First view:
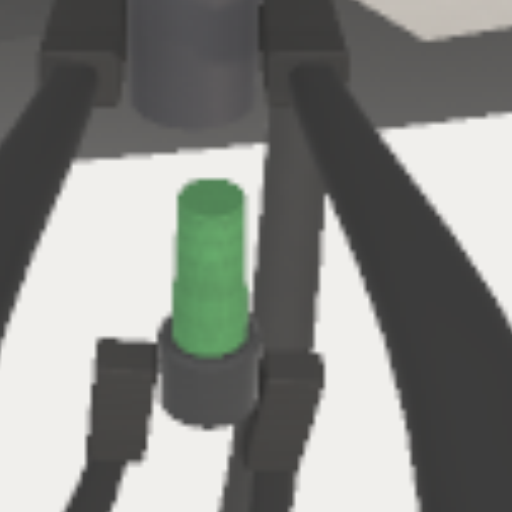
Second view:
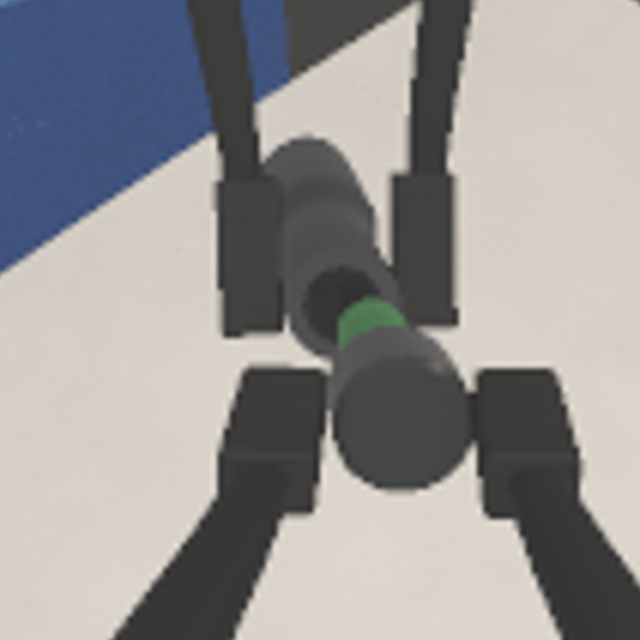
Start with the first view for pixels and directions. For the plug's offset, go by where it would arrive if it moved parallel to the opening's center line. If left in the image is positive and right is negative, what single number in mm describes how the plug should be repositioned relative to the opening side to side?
+2.9 mm
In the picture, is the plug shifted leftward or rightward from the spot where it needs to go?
It's shifted rightward.
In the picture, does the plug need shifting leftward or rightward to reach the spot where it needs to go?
It needs shifting leftward.
